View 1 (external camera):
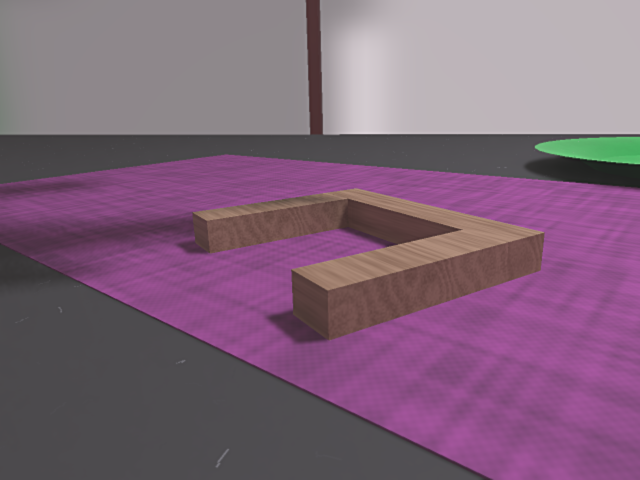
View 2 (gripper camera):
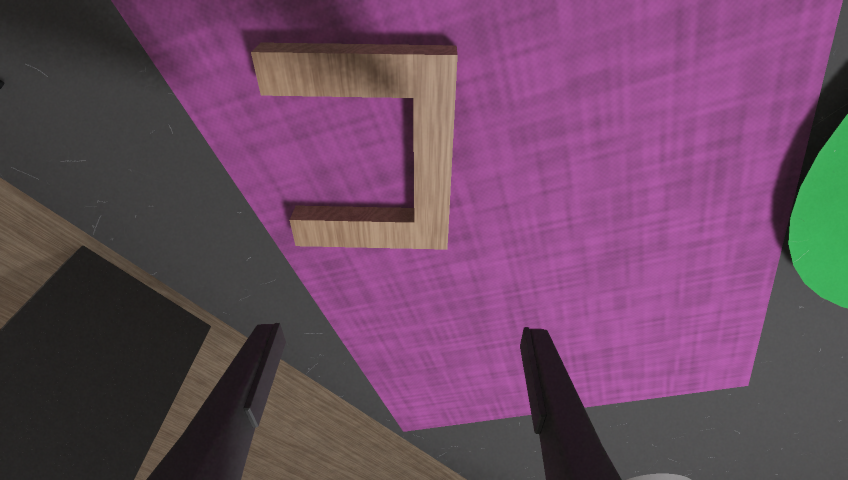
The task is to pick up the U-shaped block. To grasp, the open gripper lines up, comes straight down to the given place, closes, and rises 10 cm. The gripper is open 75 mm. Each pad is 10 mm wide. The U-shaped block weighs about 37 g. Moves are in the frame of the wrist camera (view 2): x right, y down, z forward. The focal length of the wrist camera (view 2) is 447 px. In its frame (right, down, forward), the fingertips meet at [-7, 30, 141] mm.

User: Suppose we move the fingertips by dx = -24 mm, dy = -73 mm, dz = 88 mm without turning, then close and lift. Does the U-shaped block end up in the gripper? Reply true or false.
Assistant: false

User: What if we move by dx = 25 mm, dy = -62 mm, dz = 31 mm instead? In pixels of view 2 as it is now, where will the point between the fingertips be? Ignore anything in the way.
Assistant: [470, 157]

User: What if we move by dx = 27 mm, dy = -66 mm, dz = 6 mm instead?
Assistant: [485, 128]

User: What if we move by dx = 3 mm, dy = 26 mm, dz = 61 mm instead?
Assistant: [416, 363]

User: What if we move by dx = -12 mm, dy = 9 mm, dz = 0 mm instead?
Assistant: [364, 362]

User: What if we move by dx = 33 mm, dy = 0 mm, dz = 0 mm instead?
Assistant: [507, 334]

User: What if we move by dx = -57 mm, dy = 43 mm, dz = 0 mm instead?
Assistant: [219, 469]

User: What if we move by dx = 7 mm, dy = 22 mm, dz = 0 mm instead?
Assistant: [424, 405]

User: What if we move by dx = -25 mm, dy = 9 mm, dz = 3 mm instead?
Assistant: [325, 360]
